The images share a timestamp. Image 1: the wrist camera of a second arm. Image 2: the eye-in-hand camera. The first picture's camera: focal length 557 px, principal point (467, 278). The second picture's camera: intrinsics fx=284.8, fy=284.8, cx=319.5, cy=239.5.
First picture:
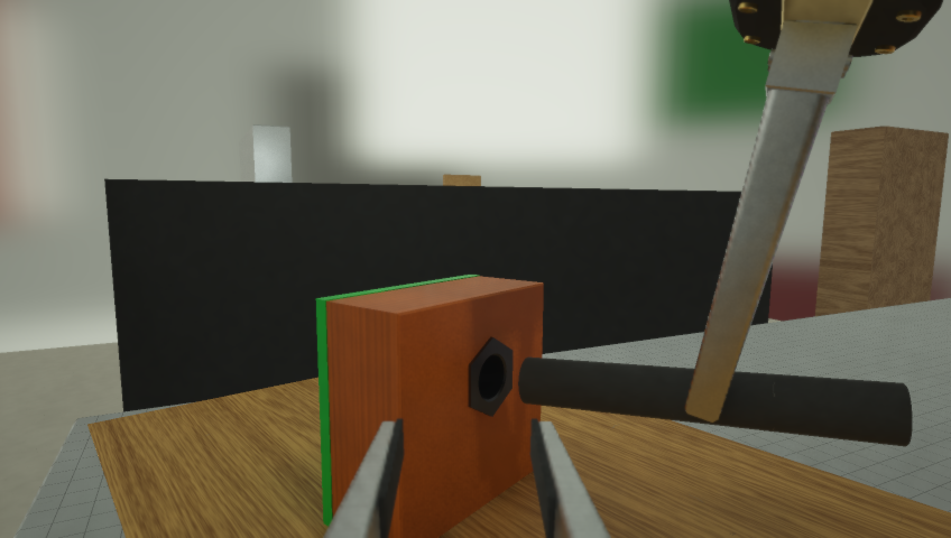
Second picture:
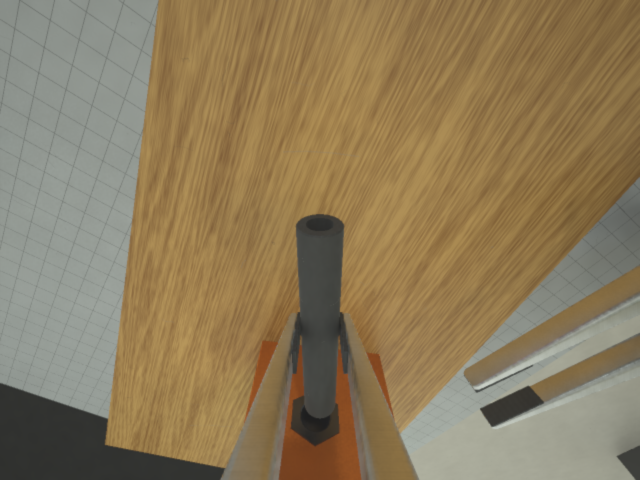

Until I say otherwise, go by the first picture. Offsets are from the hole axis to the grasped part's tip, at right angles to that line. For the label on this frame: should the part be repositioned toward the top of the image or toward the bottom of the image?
Bottom

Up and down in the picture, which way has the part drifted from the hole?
Up

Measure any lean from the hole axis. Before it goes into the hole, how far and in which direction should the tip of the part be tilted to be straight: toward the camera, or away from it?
8° away from the camera

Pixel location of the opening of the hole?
(493, 377)

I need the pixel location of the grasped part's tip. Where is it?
(527, 380)

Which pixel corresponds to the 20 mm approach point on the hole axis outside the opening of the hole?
(534, 387)

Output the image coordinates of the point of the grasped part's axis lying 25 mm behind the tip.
(589, 385)

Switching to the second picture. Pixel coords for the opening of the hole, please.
(315, 415)

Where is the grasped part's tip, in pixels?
(320, 402)

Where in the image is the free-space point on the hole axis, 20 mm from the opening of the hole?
(321, 395)

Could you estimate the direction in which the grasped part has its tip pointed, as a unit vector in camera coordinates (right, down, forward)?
[0.00, 0.85, 0.52]

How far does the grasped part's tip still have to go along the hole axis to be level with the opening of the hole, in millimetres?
16.8 mm

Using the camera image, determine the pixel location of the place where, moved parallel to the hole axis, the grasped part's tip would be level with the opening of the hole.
(315, 418)

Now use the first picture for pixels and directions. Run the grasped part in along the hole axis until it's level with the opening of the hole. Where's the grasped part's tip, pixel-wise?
(493, 372)

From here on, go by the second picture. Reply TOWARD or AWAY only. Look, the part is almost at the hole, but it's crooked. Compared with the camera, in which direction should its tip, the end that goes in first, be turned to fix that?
TOWARD

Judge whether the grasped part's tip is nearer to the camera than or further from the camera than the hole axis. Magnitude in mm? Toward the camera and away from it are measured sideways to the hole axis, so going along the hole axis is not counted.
2.2 mm nearer

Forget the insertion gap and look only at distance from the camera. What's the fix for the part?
Move it away from the camera.
